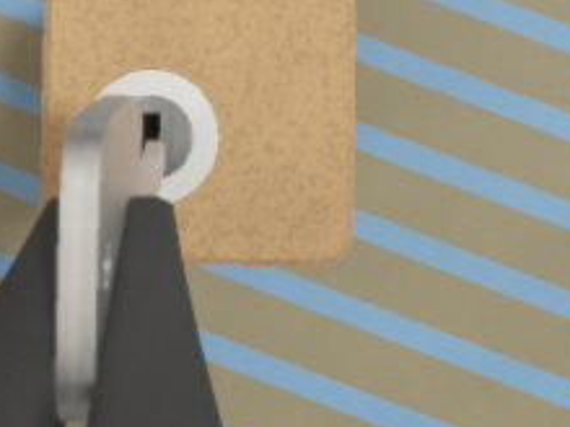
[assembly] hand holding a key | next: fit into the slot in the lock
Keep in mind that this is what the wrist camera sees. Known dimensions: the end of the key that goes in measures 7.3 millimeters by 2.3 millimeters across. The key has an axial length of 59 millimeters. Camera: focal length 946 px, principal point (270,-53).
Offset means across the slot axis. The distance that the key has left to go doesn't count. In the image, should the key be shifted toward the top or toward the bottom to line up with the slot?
Toward the top

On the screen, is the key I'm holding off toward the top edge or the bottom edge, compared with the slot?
bottom

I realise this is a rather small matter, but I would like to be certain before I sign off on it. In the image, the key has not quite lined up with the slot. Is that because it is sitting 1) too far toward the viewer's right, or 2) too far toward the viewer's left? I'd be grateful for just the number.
1

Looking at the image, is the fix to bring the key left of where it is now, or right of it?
The fix is to bring it left.
